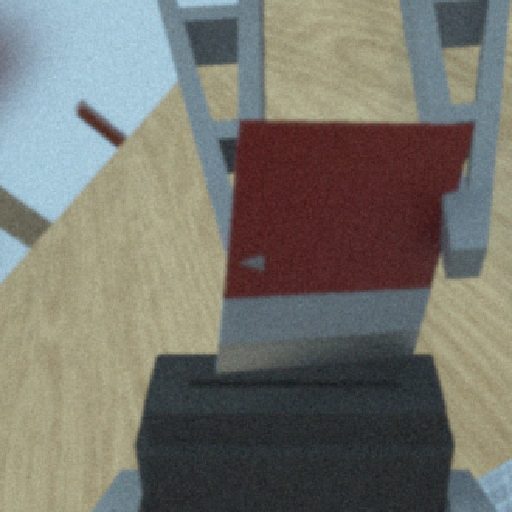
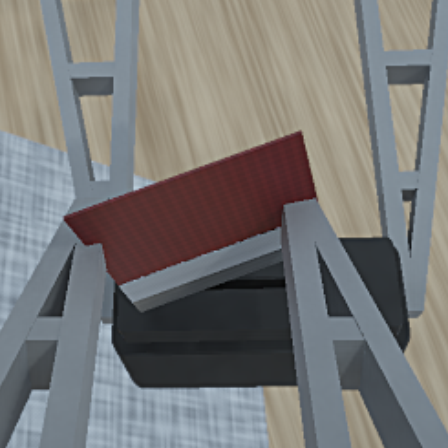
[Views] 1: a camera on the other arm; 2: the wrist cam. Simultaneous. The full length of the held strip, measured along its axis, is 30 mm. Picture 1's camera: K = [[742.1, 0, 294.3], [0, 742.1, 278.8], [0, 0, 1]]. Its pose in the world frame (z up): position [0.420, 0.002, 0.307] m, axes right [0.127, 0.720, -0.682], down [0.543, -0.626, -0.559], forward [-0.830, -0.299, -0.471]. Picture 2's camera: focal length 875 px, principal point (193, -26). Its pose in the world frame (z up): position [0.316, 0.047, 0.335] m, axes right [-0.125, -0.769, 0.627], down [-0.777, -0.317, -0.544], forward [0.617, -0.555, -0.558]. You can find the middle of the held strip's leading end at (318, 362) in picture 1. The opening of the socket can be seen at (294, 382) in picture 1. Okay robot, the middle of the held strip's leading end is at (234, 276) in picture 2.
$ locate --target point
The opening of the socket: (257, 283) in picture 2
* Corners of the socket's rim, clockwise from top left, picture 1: (191, 379), (398, 379), (399, 385), (190, 385)
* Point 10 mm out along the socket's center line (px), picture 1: (294, 313)
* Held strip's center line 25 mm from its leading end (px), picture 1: (354, 167)
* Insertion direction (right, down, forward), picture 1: [0.00, 0.84, 0.54]
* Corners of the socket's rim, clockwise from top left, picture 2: (158, 281), (357, 276), (358, 285), (157, 290)
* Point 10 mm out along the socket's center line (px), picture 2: (255, 255)
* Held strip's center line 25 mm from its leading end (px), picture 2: (192, 194)
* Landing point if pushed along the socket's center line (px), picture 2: (234, 283)
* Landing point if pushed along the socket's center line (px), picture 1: (318, 382)

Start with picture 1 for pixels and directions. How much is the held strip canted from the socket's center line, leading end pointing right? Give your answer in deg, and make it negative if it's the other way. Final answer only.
-7.3

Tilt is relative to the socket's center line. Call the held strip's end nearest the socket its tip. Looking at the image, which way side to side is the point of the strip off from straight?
Left

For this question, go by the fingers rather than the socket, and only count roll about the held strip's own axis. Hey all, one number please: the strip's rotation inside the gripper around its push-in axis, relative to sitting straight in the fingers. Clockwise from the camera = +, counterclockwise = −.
-16.1°

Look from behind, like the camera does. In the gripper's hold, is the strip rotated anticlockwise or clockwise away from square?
It's rotated anticlockwise by 16.1 degrees.

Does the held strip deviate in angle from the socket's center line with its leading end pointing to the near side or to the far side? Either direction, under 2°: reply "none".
none

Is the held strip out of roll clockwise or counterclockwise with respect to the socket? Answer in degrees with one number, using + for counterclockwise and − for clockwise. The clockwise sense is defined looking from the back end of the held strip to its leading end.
16.2

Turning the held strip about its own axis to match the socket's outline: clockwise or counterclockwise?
Clockwise

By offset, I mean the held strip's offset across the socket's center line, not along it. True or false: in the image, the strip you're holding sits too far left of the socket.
False

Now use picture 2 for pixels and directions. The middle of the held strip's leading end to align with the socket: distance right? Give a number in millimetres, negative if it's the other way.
3

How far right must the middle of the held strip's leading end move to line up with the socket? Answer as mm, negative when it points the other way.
3
